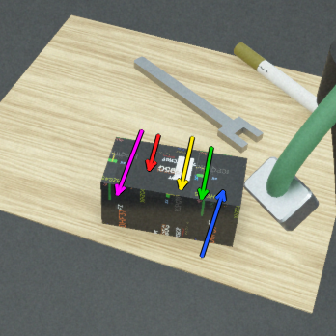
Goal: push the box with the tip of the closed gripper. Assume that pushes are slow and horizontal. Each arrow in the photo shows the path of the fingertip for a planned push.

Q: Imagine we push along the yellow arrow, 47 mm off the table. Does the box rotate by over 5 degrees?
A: Yes
